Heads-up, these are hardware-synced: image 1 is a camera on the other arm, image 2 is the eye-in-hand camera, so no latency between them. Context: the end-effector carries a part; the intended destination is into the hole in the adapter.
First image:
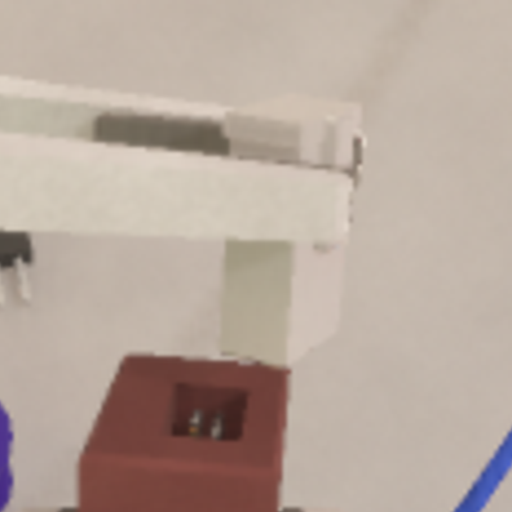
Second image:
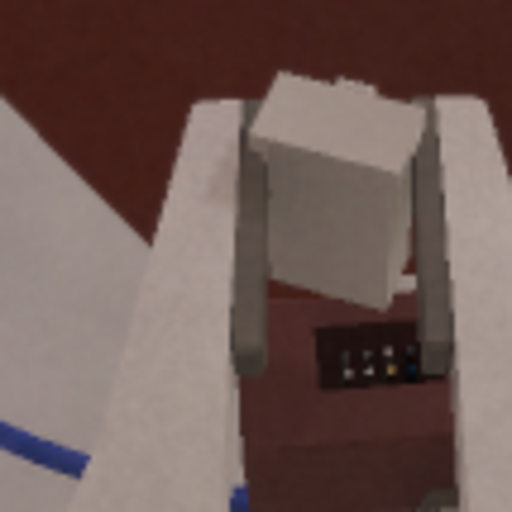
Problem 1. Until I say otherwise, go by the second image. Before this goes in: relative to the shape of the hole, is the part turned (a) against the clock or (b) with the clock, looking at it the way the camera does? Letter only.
b
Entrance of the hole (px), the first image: (206, 410)
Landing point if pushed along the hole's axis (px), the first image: (275, 402)
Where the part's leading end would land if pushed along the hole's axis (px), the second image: (340, 302)
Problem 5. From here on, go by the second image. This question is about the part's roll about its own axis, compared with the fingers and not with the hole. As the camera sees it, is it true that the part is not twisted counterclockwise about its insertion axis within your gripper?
Yes
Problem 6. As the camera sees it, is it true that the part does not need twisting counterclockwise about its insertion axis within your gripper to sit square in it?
No
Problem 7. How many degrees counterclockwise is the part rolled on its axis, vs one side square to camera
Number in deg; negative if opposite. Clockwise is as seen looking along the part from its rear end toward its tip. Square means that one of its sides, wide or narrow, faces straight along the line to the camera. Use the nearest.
-19.9
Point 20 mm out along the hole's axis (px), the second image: (383, 230)
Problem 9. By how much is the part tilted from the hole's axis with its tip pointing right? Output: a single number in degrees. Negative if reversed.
0.0
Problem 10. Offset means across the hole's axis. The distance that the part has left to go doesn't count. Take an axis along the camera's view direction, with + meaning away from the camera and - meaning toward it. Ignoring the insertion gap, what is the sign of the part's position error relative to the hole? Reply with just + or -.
+
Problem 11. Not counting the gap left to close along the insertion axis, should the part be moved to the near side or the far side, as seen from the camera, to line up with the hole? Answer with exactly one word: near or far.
near
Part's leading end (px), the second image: (340, 268)
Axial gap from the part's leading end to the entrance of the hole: 5.7 mm
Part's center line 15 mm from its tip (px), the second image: (338, 169)
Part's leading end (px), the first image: (279, 343)
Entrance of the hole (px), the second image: (379, 353)
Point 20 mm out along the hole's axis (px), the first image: (217, 191)
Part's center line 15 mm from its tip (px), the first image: (291, 179)
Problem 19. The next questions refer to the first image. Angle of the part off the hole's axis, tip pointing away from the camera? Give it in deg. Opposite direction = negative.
0.0
